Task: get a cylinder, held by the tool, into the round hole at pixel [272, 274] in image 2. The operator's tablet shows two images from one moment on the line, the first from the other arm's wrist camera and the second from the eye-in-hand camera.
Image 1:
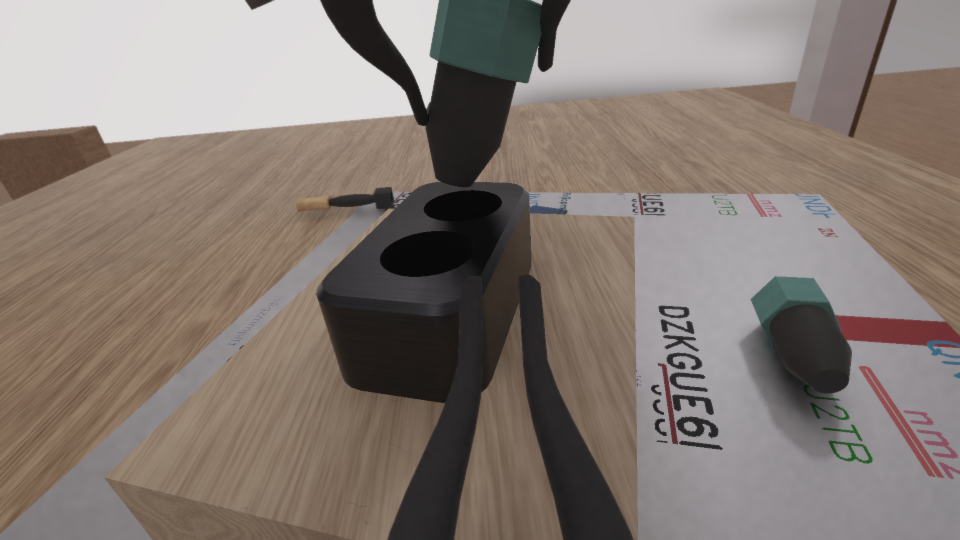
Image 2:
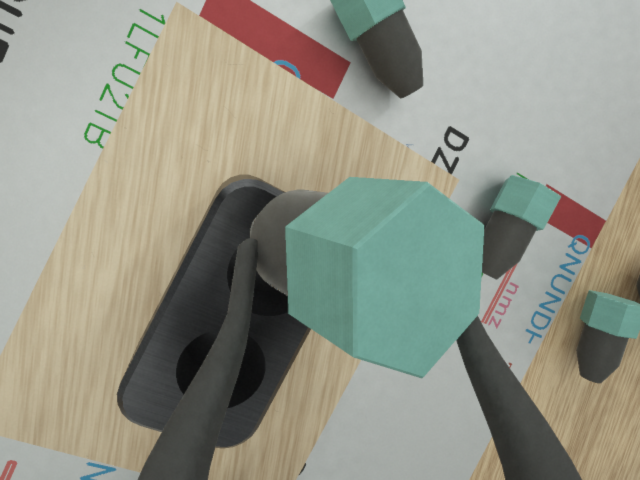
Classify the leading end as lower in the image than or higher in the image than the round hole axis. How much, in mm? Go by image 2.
13.7 mm higher
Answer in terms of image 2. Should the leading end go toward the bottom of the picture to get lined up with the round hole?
Yes
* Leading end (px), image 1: [453, 180]
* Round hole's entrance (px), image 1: [462, 204]
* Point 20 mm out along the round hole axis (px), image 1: [456, 145]
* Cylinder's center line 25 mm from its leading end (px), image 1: [469, 108]
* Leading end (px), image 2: [272, 232]
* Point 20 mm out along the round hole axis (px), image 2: [281, 296]
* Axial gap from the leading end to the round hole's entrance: 4.0 mm
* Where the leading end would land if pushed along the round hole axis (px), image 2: [270, 229]
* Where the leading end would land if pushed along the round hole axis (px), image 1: [454, 191]
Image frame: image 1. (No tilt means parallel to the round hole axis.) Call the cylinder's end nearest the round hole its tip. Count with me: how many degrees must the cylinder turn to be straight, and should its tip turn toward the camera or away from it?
3 degrees, away from the camera.
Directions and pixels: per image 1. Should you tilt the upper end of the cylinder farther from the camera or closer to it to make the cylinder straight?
closer
